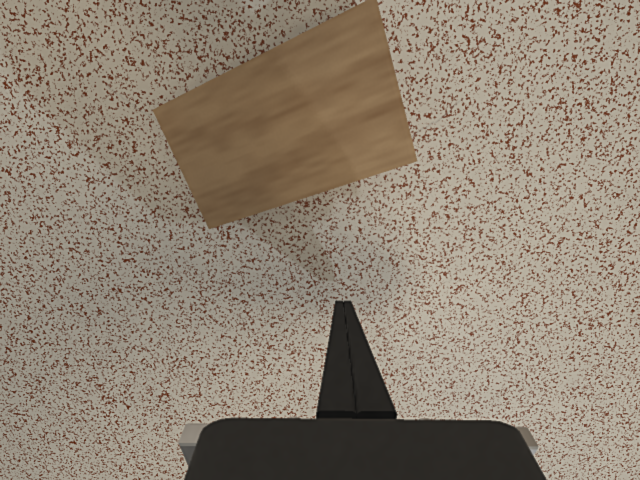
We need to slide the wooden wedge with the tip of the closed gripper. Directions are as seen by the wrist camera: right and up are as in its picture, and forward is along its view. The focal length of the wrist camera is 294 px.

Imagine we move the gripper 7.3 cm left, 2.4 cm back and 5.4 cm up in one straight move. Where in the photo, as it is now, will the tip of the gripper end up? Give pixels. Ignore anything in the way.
(162, 182)

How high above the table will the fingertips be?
2.0 cm

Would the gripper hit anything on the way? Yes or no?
No

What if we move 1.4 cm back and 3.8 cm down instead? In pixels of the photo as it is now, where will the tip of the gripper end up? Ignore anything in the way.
(345, 400)
